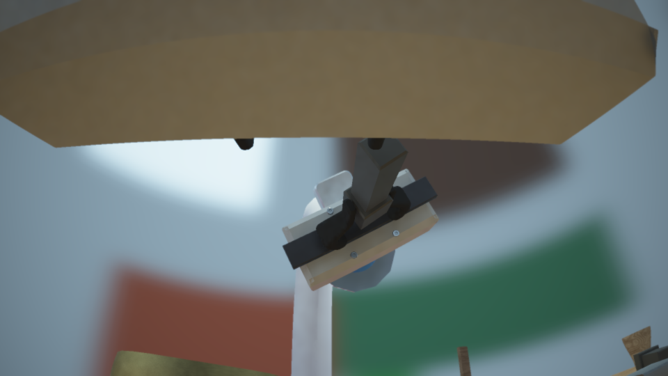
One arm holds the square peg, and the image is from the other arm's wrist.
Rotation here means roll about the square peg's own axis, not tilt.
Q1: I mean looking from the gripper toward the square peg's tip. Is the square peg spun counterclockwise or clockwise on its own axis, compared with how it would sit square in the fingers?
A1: clockwise
